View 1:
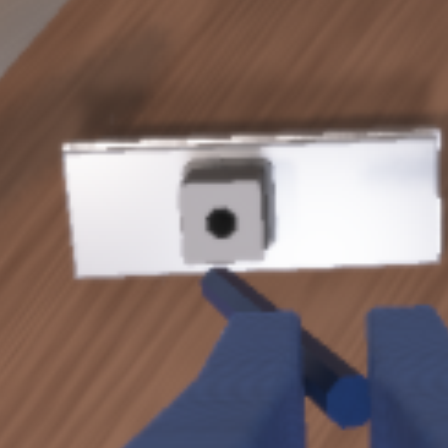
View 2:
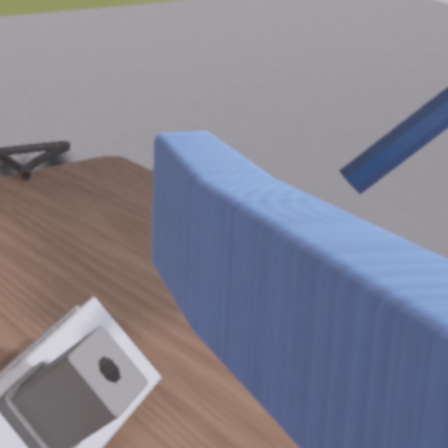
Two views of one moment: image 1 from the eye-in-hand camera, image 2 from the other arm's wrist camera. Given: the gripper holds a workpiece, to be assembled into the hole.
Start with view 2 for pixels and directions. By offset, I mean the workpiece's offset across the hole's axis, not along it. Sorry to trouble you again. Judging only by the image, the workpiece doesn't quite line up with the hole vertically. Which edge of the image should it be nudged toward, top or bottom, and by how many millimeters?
Bottom, 3.4 mm

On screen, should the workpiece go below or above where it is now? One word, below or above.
below

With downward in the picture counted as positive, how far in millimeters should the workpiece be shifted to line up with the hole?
+3.4 mm

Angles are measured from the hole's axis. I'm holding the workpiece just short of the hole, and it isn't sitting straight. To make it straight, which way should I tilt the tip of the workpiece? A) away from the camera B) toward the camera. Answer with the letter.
A

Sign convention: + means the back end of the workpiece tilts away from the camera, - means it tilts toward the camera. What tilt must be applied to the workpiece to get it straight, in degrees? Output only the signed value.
-17

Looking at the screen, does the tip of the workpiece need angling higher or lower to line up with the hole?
Higher

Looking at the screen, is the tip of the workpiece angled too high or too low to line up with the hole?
Too low

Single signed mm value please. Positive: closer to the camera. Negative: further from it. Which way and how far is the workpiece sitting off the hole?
-6.0

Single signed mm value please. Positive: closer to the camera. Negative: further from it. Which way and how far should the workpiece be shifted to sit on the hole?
6.0
